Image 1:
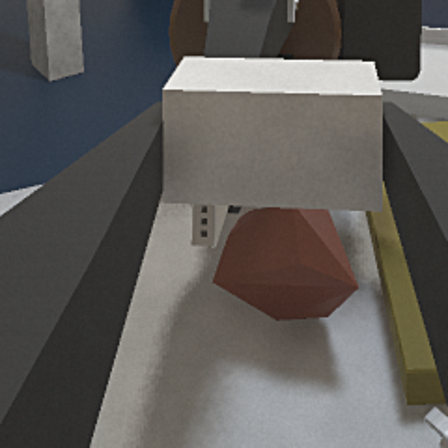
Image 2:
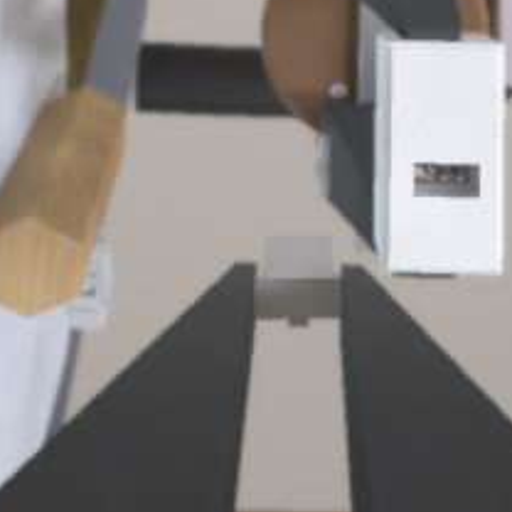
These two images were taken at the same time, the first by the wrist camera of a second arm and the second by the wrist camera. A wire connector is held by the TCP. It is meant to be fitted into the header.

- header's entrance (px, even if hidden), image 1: [260, 104]
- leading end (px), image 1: [203, 221]
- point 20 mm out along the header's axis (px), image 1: [268, 70]
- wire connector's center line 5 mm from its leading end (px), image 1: [209, 207]
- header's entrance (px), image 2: [446, 180]
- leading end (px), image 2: [298, 250]
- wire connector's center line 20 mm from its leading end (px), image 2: [298, 294]
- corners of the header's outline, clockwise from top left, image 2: [413, 162], [480, 163], [479, 198], [412, 196]
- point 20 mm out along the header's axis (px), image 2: [469, 218]
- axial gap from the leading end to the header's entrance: 0.3 mm
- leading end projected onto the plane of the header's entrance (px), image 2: [298, 249]
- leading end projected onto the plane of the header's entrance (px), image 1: [203, 222]
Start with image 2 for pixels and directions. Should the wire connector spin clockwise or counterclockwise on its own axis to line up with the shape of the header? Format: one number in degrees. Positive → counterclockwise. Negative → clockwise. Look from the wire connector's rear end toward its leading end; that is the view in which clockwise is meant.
-1
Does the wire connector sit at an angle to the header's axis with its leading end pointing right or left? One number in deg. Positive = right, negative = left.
-1
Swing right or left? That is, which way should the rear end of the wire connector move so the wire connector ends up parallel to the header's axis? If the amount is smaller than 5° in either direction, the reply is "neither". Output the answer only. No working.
neither
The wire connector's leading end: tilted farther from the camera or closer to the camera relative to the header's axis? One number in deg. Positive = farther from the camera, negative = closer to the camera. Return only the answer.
2
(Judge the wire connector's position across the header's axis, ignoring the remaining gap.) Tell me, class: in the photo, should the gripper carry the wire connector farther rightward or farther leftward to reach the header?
It should carry it farther rightward.
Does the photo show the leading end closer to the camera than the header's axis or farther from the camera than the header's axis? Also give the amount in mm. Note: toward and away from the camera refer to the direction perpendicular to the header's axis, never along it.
farther, 4.8 mm
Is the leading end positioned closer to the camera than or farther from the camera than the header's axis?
farther
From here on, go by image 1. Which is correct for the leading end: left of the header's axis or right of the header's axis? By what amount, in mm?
left, 4.5 mm
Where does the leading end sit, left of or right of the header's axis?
left
